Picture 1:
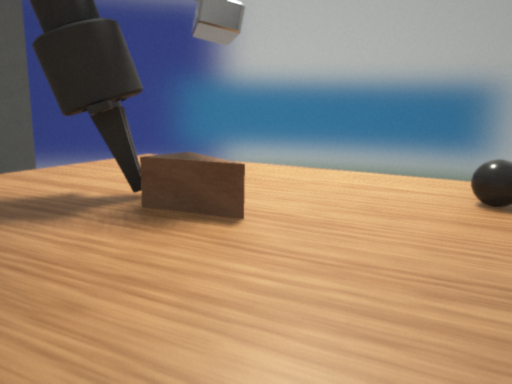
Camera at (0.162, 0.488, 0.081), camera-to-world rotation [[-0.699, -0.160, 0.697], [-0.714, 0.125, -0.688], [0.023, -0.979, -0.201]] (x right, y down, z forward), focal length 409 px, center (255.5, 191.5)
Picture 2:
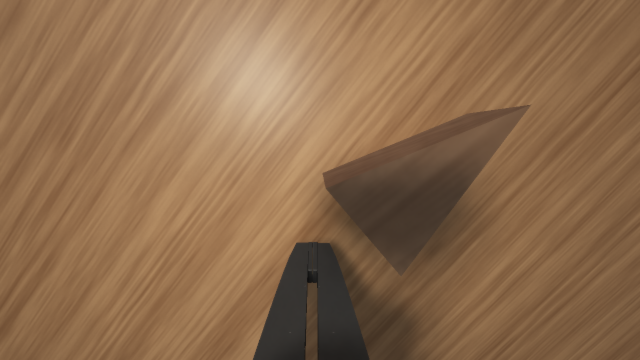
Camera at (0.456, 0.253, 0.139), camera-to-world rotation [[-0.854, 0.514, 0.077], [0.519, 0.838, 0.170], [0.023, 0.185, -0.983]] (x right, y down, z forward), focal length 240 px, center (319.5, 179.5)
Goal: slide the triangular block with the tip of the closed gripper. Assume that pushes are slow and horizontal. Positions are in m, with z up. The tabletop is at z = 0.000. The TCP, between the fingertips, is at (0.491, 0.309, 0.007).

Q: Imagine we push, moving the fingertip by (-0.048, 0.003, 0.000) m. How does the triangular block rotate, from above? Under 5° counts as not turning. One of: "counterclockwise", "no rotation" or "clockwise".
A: counterclockwise
